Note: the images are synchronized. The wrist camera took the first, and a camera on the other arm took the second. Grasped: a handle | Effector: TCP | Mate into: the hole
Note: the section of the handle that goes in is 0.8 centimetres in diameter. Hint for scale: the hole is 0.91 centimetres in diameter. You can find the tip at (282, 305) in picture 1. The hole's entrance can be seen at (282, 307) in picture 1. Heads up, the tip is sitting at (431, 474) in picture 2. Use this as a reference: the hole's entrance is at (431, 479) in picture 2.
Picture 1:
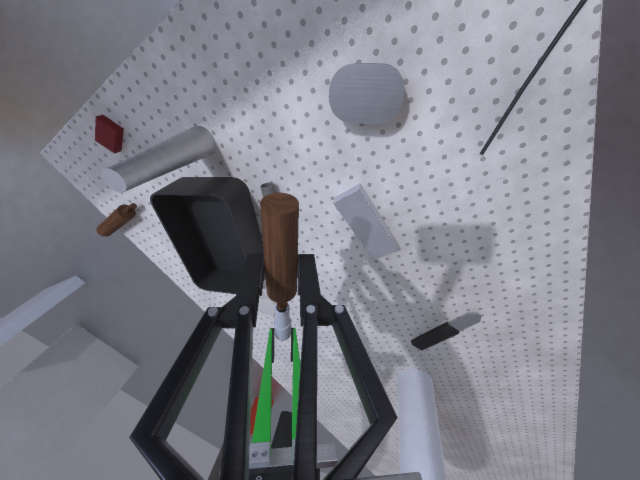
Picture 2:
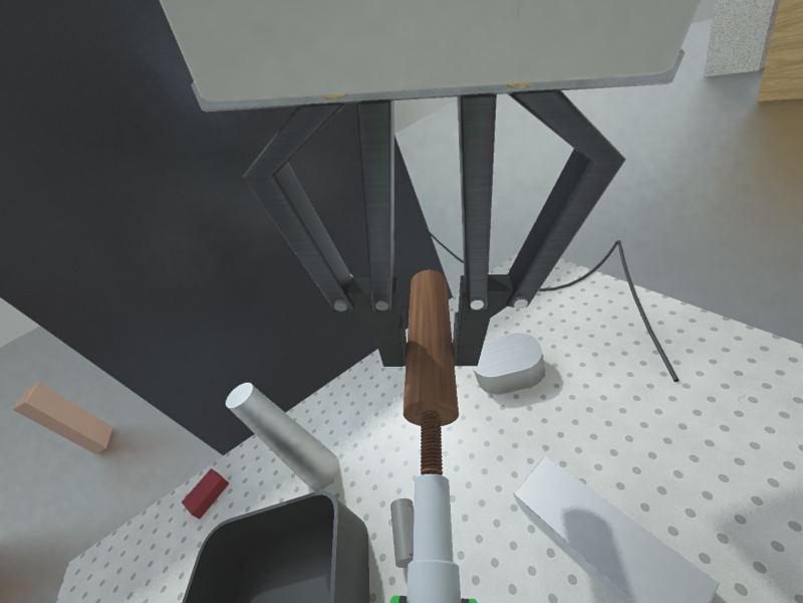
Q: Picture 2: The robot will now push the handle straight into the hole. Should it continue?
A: Yes. It's lined up and straight, so guide it straight in.
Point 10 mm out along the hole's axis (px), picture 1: (282, 300)
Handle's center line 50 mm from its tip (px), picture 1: (281, 264)
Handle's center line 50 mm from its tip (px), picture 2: (429, 354)
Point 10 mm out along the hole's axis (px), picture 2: (431, 449)
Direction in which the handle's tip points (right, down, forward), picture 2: [-0.04, 0.70, -0.71]
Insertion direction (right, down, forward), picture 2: [-0.04, 0.70, -0.71]
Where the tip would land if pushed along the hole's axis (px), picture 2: (431, 479)
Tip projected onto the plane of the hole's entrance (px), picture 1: (282, 307)
